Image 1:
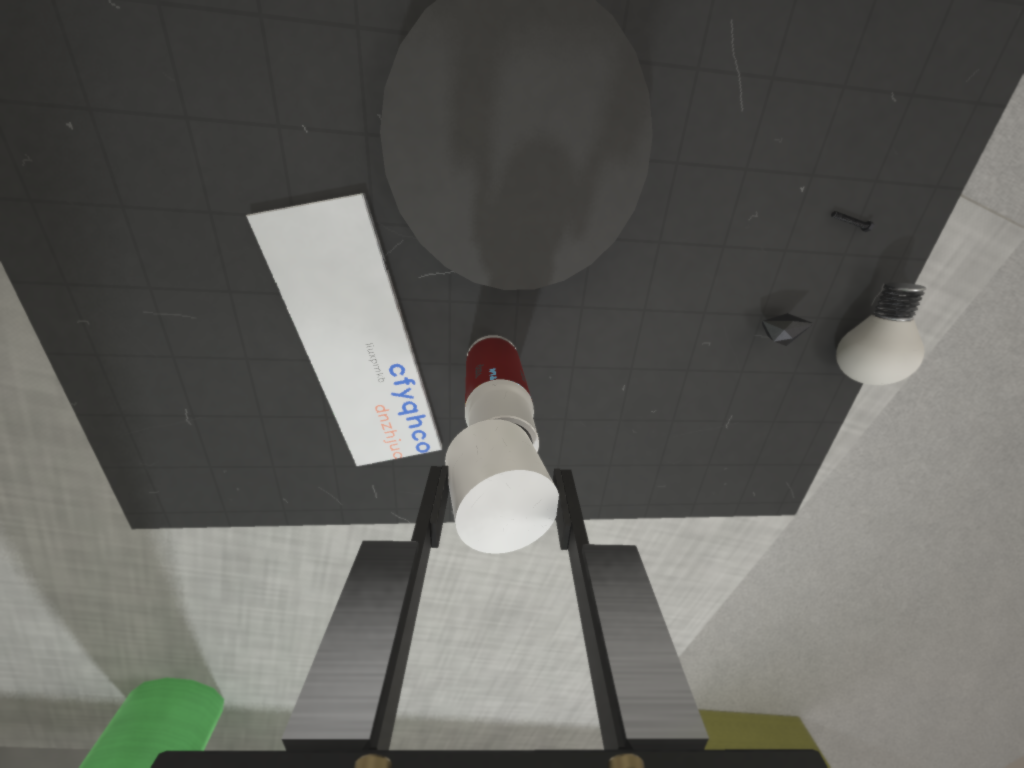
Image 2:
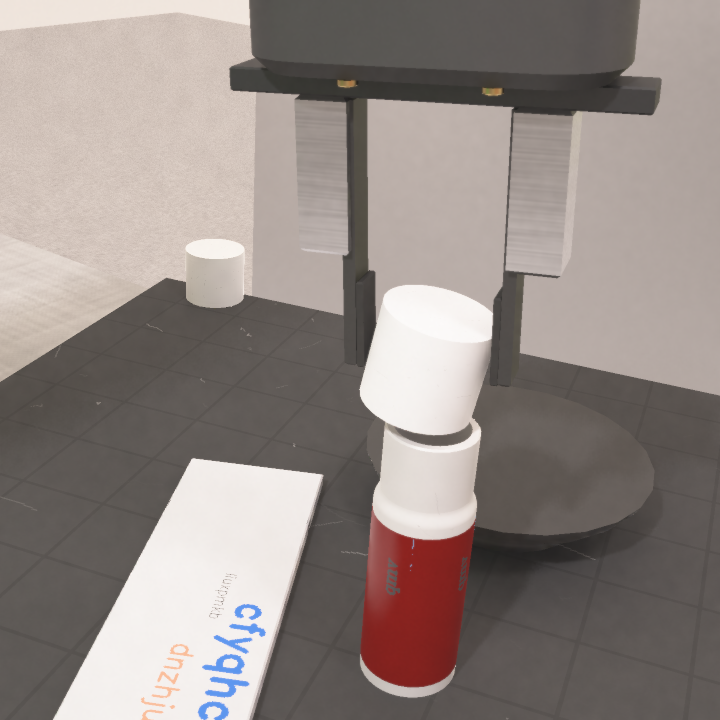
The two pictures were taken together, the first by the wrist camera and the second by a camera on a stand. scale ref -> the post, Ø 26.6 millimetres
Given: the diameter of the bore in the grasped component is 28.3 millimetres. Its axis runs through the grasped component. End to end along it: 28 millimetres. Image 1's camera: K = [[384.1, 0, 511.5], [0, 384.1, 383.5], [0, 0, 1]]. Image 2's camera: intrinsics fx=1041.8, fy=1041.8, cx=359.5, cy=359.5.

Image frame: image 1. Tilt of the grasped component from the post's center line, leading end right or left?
left
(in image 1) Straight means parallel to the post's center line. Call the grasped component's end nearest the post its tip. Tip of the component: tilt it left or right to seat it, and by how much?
Right by 9°
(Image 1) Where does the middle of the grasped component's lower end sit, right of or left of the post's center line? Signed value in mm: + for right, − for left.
-6
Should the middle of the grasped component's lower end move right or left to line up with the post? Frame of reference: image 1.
right
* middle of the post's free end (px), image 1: x=503, y=446
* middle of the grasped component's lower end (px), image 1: x=489, y=457
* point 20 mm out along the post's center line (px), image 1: x=508, y=482
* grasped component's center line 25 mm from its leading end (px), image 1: x=506, y=506
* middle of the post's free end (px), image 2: x=433, y=425
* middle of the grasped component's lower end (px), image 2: x=415, y=403
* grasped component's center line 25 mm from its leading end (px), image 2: x=438, y=323
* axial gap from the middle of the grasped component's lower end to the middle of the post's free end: 6 mm
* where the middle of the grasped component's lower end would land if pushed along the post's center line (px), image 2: x=413, y=421
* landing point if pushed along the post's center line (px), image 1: x=488, y=447
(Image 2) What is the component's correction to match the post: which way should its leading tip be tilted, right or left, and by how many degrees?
Right, 9 degrees
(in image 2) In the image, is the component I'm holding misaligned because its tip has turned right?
No
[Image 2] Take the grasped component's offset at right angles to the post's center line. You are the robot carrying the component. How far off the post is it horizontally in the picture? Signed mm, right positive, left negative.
-6 mm
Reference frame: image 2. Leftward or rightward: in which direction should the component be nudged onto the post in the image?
Rightward
